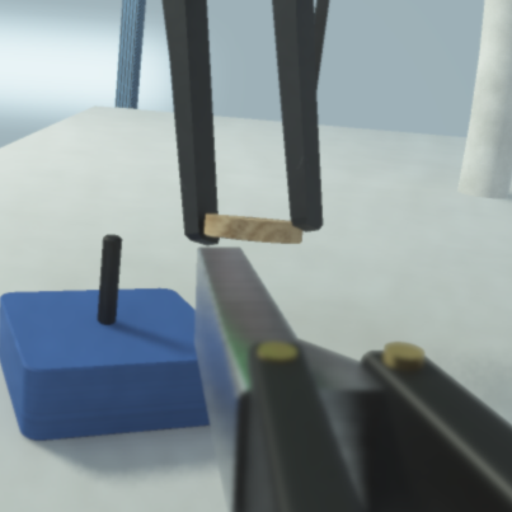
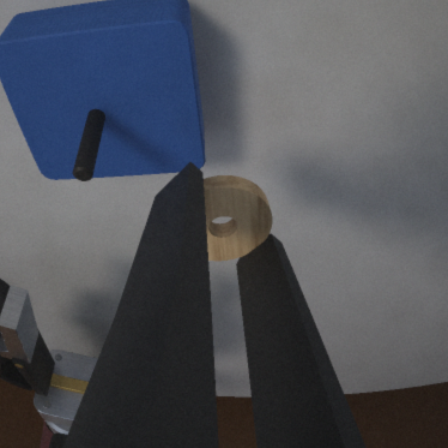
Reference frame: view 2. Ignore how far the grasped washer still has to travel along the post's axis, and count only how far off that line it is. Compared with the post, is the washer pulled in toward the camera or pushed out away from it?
Pushed out
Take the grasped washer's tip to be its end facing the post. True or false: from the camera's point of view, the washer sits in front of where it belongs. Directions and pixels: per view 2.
False
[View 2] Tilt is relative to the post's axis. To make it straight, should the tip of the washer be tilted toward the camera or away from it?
The tip should be tilted 10° toward the camera.
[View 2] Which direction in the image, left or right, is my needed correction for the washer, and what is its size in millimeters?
Left, 42.5 mm
